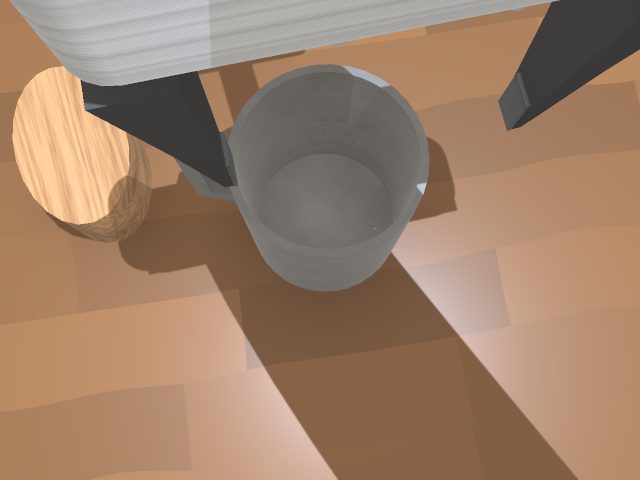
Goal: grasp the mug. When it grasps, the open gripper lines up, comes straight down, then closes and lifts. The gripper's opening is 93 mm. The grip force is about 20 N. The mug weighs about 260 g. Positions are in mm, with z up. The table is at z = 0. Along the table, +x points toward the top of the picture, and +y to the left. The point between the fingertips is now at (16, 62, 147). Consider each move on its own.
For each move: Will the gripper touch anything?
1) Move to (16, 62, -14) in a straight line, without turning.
Yes.
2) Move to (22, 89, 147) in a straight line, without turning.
No.
